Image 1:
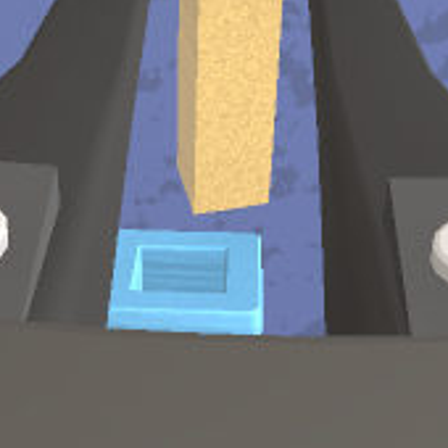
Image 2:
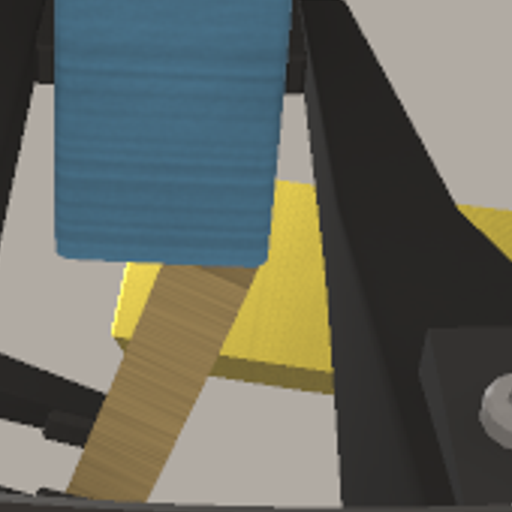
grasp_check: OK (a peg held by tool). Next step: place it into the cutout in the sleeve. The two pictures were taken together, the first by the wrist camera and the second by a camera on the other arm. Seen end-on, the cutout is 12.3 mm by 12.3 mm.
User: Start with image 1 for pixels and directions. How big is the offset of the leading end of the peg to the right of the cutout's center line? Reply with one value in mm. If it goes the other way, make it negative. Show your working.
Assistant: Tip at (221,186), cutout at (180,268)
Gap along the axis ≈ 10.0 mm
Pushed straight in, it lands at (221,245)
Its miss has a component of 40.1 px to the right
Scale that way ≈ 6.93 px/mm
Offset = 40.1 / 6.93 = 5.8 mm
Answer: 5.8
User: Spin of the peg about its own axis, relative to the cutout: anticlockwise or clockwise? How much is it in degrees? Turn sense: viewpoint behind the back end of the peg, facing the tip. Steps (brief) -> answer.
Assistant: Across its tip, its midline runs from (185,191) to (257,180)
Matched to the cutout, that would run from (184,184) to (259,187)
So it's rolled about 16° anticlockwise
Answer: Anticlockwise, 16°
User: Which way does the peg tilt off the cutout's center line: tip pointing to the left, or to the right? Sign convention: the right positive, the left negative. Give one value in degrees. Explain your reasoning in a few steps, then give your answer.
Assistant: Tip at (221,186)
20 mm back along its center line: (226,76)
If it were straight, that would be at (223,57)
The difference has a component of 2.2 px to the right
At about 7.34 px/mm, that's 2.2 / 7.34 = 0.3 mm
Its back end leans asin(0.3 / 20) = 1° that way, so its tip points to the left
Answer: -1
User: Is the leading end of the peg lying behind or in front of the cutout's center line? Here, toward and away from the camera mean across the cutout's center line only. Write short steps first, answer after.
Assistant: Image 1: tip at (221,186), cutout at (180,268)
Image 2: tip at (218,250), cutout at (163,206)
Let g be the gap along the axis, d the offset away from image 1's camera, and s the offset to the right in image 1
s ≈ 5.8 mm
In image 1 it looks 12.0 mm out along the axis: 0.86 g + 0.51 d - 0.01 s = 12.0
In image 2 it looks 6.9 mm across the axis (right is positive): 1.0 d + 0.04 s = 6.9
Solving: g = 10.1 mm, d = 6.7 mm
Answer: Behind
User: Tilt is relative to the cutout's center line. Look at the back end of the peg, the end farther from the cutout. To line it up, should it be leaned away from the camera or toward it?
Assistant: Away
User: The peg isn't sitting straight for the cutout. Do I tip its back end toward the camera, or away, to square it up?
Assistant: Away
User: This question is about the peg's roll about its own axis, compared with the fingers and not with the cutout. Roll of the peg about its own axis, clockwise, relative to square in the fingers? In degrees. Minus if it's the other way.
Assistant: -16
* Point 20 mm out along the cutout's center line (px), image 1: (180,142)
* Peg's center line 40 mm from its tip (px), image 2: (124,458)
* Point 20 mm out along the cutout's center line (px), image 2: (157,338)
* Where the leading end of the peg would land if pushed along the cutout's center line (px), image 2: (223,182)
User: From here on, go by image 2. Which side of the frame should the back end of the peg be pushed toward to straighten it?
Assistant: Right
